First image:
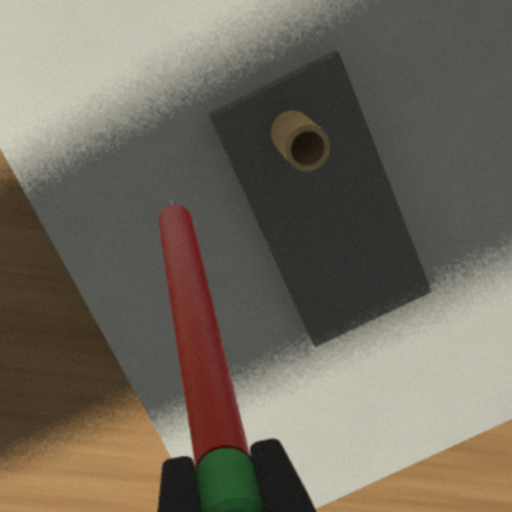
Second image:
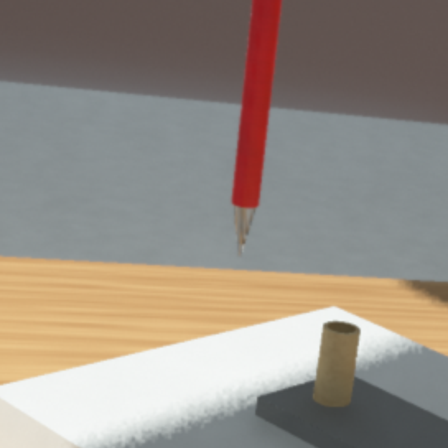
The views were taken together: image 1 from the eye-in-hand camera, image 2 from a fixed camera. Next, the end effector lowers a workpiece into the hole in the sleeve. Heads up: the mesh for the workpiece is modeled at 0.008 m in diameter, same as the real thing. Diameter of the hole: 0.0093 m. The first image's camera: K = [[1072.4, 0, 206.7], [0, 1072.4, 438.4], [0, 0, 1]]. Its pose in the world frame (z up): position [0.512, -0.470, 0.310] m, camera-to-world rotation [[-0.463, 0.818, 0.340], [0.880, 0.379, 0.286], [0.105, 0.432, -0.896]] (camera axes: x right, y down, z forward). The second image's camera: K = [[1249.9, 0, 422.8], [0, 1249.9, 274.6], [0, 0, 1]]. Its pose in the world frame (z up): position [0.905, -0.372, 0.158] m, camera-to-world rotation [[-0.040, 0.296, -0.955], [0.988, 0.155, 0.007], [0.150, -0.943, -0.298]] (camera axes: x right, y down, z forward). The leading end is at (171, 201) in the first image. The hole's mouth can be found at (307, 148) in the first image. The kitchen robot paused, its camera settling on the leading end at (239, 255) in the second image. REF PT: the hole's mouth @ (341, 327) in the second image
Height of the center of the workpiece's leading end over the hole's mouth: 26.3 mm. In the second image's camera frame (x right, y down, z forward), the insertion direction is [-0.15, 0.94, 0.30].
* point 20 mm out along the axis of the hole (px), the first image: (322, 163)
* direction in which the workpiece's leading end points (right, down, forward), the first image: [-0.09, -0.48, 0.88]
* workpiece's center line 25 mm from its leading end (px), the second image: (248, 173)
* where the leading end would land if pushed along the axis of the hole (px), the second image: (230, 339)
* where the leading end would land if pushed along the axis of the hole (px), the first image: (164, 179)

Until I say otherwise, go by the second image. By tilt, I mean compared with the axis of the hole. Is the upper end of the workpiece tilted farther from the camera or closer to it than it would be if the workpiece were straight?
closer

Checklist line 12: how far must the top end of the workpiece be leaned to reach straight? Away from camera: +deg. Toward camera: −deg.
3.0°

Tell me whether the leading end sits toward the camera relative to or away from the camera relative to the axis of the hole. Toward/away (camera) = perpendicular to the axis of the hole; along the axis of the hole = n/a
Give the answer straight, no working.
toward

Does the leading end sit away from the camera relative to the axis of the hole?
no

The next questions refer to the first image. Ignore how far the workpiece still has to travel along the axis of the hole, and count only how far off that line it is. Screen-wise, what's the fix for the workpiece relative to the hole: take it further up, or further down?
Take it further up on the screen.

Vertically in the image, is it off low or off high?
Low

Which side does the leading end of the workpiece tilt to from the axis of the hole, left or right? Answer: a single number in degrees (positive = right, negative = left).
1.2
